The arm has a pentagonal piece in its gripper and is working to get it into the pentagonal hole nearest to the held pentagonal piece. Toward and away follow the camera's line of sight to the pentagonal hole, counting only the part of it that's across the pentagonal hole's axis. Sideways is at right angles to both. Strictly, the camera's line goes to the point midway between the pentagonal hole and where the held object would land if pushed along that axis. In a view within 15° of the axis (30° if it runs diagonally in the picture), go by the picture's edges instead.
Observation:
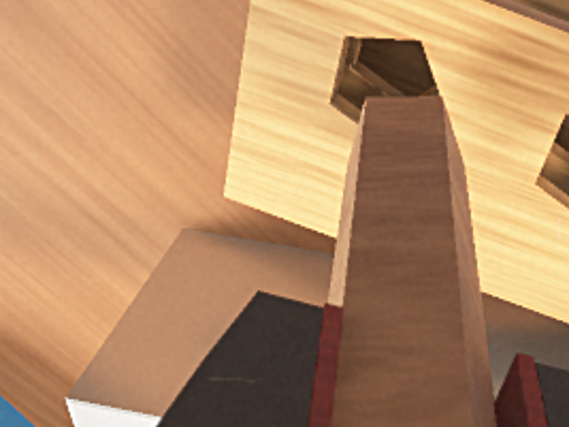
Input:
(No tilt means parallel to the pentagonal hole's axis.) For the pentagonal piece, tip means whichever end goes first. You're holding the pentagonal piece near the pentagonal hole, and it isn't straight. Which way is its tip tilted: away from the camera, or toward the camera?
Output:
away

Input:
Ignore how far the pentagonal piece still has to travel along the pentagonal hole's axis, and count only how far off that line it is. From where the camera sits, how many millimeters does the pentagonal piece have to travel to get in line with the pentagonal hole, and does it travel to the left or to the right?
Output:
7.5 mm, to the left

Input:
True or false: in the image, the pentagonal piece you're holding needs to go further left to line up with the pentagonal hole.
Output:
True

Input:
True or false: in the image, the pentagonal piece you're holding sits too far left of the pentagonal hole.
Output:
False

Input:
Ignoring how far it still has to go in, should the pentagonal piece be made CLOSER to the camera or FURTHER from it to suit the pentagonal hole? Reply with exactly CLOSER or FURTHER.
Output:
CLOSER

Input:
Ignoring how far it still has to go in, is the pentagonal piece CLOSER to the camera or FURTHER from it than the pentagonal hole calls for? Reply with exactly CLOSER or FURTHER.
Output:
FURTHER

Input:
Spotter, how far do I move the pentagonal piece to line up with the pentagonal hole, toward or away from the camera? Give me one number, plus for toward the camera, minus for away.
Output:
+1.6 mm

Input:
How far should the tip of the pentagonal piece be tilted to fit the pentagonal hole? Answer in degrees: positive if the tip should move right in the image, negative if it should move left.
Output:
+8°

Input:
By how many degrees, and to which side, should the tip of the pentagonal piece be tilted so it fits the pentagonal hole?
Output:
8° to the right
